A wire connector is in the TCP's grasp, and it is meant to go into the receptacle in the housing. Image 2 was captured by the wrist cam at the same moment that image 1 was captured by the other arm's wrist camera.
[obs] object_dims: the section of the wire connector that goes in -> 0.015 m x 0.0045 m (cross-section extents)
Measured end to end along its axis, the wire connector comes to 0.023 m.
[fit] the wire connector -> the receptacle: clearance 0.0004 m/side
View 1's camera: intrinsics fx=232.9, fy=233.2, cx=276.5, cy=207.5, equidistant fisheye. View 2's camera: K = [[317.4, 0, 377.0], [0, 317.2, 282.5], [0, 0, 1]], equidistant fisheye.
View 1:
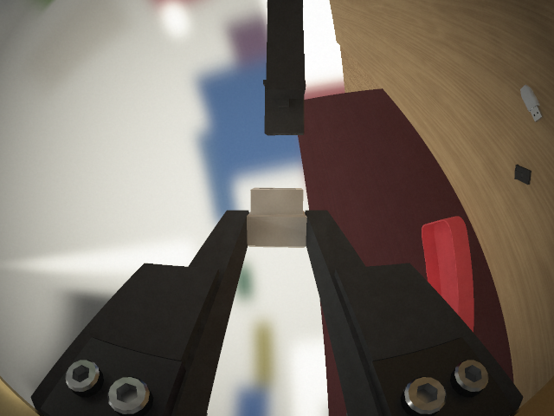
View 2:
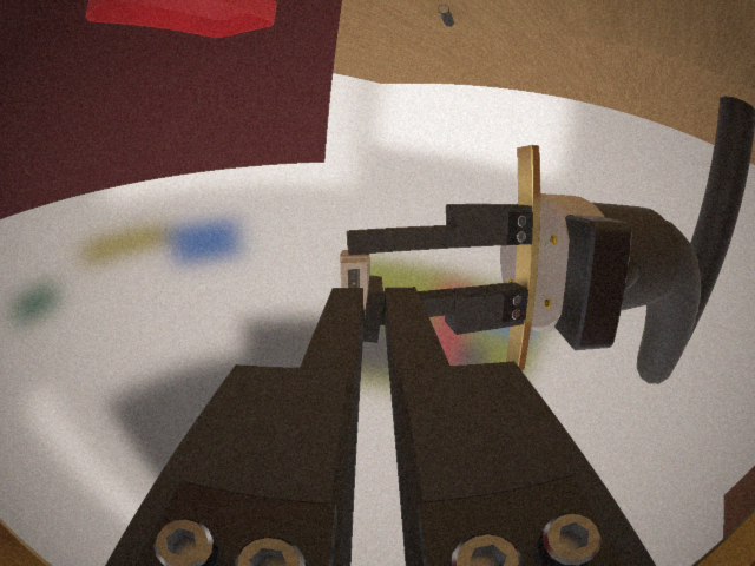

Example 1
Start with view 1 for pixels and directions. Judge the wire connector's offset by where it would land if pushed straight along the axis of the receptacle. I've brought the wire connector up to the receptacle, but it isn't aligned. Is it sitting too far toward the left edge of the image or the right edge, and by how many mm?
The right edge, 3 mm
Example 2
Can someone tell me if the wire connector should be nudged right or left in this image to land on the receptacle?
It should be nudged left.
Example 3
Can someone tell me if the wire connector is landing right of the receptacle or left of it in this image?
It's landing right of it.
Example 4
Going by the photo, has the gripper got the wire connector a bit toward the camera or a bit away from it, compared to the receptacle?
A bit toward the camera, 8 mm.
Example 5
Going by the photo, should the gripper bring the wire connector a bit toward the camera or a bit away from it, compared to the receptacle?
A bit away from the camera, 8 mm.
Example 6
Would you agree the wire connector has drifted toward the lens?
Yes
